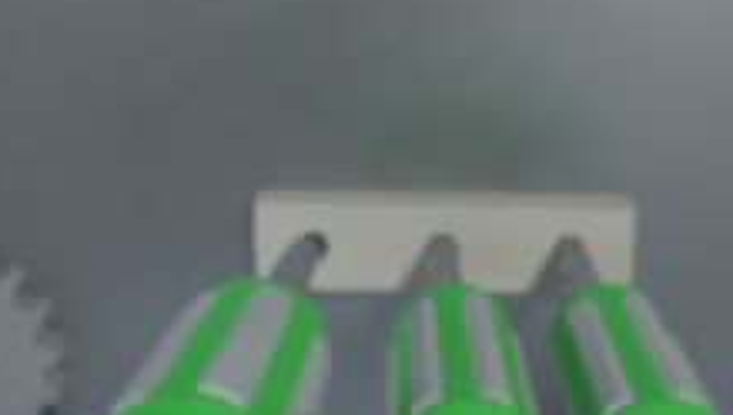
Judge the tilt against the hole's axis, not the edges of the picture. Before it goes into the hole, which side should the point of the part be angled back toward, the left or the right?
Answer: It should be angled back toward the left.
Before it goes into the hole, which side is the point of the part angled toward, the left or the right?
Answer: It's angled toward the right.
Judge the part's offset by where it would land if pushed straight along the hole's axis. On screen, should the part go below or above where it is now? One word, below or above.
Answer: below
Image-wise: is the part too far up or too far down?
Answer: Too far up
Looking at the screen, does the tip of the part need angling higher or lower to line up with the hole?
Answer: Higher
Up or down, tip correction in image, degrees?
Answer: Up 4°
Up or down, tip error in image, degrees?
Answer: Down 4°
